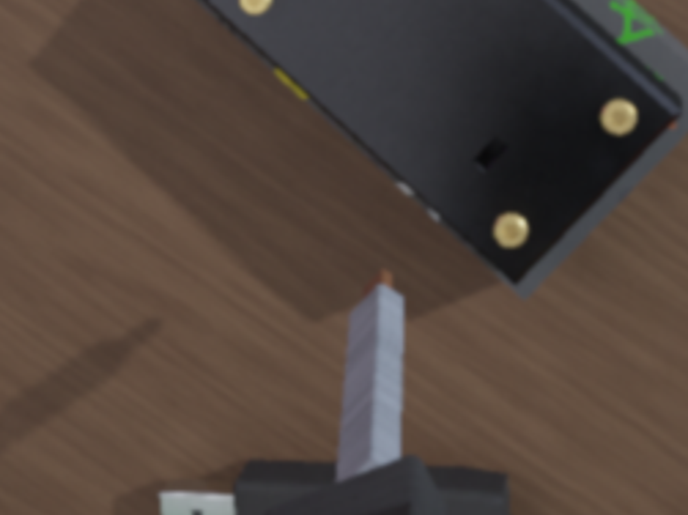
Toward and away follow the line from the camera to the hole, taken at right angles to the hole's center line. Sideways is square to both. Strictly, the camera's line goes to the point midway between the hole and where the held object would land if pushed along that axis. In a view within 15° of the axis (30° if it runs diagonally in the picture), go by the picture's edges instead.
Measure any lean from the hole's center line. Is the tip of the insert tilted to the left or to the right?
The tip is tilted to the left.

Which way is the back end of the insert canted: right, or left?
It's canted right.

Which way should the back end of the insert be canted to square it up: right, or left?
It should be canted left.

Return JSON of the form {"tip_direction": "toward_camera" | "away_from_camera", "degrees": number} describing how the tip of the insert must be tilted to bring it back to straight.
{"tip_direction": "away_from_camera", "degrees": 11}

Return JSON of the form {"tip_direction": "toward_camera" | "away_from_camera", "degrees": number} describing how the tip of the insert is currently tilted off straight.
{"tip_direction": "toward_camera", "degrees": 11}

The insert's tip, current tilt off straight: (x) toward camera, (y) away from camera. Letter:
x

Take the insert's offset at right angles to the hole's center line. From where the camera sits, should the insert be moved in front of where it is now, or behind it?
in front

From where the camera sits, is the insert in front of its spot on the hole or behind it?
behind

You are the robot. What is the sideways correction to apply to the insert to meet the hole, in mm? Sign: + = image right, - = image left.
+5.2 mm

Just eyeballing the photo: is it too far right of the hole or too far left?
It's too far left.

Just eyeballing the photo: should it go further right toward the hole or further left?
It should go further right.
